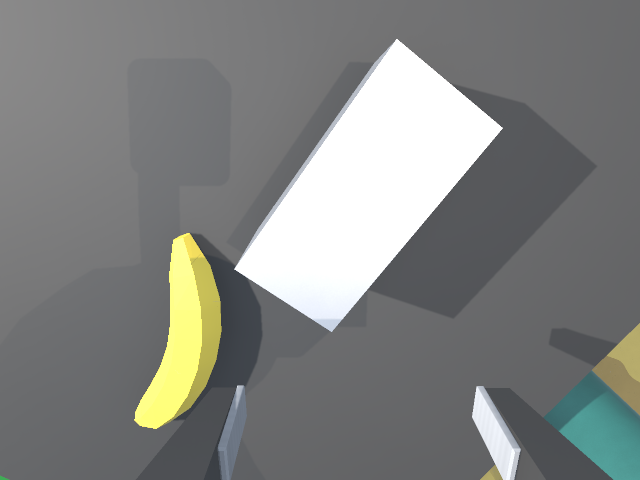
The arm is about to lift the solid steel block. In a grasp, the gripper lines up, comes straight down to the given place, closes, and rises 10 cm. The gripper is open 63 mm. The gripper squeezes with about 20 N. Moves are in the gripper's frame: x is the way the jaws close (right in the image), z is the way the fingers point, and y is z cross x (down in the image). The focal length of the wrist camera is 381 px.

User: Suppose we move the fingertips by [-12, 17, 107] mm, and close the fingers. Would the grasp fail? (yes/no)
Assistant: yes
